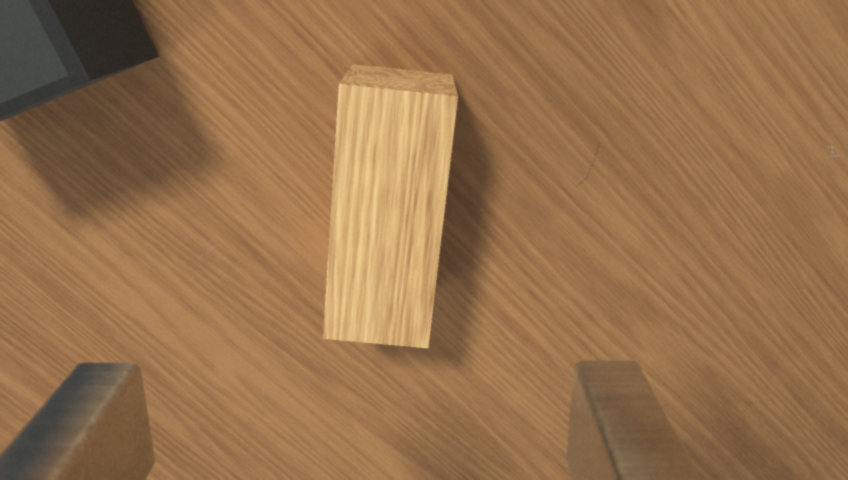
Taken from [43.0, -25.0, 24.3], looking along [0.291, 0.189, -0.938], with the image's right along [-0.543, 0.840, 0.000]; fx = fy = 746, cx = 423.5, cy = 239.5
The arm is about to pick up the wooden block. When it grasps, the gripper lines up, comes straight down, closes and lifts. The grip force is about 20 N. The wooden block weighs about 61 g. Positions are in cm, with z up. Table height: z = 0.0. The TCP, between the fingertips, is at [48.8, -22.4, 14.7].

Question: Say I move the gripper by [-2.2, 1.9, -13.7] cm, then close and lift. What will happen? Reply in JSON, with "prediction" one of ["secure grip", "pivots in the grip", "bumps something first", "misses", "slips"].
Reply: {"prediction": "bumps something first"}

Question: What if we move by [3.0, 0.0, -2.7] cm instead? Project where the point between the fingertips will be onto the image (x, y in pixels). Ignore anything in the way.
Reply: [291, 445]

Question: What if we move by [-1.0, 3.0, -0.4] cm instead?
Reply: [554, 440]

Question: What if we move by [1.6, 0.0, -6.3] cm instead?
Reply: [345, 310]
